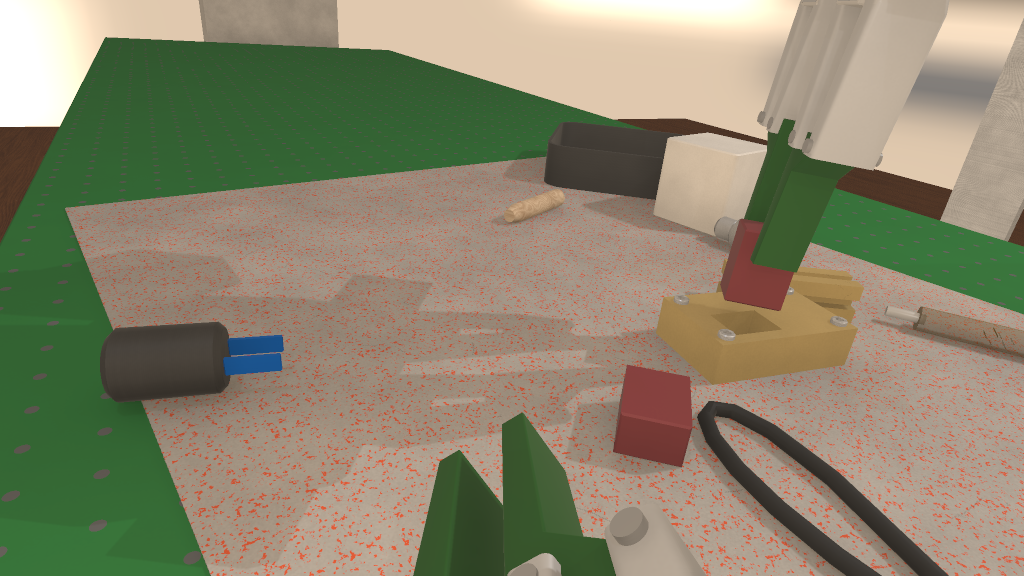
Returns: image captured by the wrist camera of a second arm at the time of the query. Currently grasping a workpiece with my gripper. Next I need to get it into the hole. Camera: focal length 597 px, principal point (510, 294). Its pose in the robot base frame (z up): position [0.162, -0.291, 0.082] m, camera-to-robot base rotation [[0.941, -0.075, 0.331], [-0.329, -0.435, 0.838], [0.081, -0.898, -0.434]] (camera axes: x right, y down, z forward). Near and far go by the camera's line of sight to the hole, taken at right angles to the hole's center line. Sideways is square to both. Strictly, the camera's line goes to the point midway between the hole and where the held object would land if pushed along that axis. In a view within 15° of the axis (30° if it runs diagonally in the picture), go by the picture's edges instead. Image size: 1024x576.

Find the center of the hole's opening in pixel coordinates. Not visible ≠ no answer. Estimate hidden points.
(745, 322)
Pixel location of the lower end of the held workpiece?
(748, 298)
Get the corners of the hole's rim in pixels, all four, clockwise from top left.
(709, 314), (754, 310), (782, 329), (736, 335)
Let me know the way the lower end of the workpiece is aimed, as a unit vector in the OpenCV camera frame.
[-0.13, 0.90, 0.42]
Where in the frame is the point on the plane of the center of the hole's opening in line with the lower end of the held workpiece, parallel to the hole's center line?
(743, 317)
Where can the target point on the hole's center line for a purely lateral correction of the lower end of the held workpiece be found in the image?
(751, 303)
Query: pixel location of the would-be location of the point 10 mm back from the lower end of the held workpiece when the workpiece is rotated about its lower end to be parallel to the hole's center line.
(754, 276)
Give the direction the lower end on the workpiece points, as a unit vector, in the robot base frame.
[-0.05, 0.00, -1.00]
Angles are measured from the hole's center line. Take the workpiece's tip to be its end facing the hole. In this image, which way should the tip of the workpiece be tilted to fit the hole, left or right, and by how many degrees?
Right, 2 degrees
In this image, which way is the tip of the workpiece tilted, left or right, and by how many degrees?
Left, 2 degrees
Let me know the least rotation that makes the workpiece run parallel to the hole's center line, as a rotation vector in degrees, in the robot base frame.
[0, -3, 0]
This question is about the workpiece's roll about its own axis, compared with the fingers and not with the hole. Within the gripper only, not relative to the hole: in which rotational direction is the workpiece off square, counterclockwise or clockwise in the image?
Clockwise
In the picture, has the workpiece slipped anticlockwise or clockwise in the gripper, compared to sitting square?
clockwise
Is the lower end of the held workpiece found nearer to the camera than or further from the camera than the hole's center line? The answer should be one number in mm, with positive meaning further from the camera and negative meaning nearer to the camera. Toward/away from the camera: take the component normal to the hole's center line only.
4
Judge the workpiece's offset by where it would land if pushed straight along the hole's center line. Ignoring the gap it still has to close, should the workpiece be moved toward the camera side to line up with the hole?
Yes
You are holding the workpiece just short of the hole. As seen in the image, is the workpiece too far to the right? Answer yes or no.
No
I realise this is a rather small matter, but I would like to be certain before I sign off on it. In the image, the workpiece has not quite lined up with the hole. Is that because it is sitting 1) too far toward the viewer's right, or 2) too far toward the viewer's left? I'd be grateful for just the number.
2
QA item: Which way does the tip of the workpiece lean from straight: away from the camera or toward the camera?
The tip leans 2° toward the camera.
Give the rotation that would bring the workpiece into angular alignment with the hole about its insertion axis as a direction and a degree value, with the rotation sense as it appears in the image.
anticlockwise 32 deg
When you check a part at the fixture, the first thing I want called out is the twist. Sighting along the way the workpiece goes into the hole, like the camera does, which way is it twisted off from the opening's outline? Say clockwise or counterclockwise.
clockwise
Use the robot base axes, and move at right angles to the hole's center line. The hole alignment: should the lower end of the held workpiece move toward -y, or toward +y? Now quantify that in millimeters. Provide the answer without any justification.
-y, 4 mm
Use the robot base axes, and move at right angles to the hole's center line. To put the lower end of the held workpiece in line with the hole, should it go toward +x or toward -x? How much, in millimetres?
-x, 2 mm
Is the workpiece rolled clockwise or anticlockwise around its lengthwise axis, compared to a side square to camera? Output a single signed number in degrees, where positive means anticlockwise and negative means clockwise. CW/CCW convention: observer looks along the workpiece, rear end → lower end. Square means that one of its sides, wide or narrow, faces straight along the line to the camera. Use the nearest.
14
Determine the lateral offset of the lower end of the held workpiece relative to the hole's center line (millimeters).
4 mm
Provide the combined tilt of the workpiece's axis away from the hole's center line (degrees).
3°
